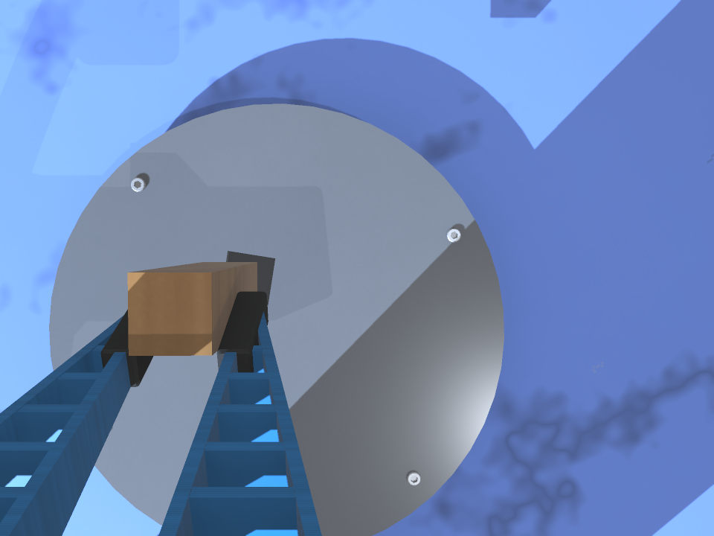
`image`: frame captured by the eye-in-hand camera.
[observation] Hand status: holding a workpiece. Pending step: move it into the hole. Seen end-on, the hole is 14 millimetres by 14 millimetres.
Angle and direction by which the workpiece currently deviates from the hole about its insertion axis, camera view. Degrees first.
9° counterclockwise
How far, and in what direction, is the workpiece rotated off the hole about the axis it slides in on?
9 degrees counterclockwise
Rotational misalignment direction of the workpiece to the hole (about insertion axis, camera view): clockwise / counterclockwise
counterclockwise
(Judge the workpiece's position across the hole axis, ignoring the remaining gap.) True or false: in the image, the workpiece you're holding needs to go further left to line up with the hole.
True
